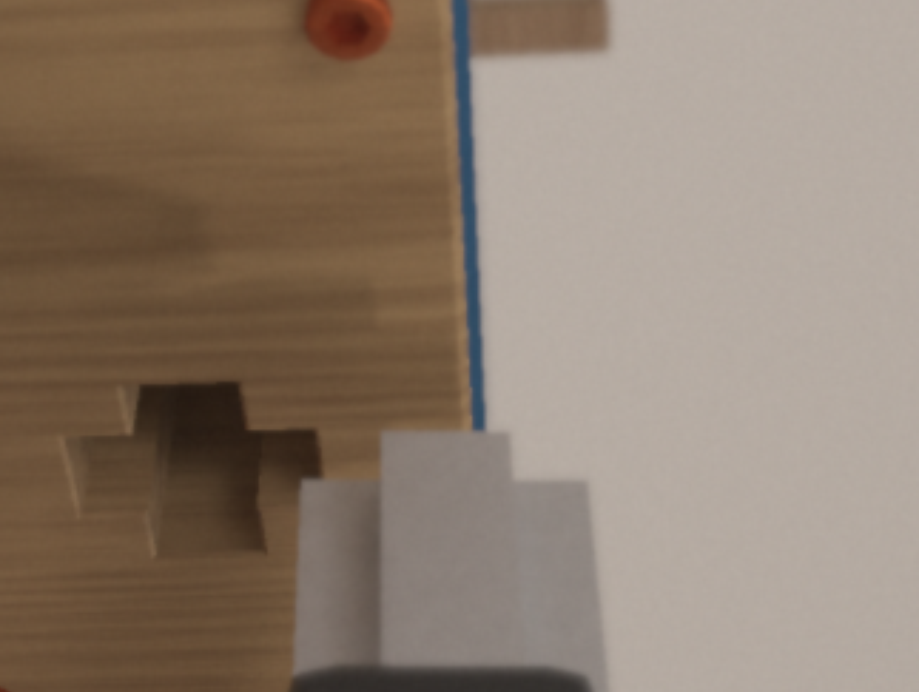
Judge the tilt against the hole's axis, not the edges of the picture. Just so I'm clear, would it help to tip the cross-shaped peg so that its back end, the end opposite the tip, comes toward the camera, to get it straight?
Yes
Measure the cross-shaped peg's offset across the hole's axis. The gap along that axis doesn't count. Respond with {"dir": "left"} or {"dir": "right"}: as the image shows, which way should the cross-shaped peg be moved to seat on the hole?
{"dir": "left"}
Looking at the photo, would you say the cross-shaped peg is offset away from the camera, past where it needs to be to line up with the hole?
No
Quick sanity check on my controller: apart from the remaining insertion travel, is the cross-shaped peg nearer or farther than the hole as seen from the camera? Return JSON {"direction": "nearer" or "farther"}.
{"direction": "nearer"}
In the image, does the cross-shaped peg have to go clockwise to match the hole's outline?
No.
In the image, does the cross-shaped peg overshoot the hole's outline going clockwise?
Yes.
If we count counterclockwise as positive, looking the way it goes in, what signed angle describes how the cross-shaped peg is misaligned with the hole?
-3°
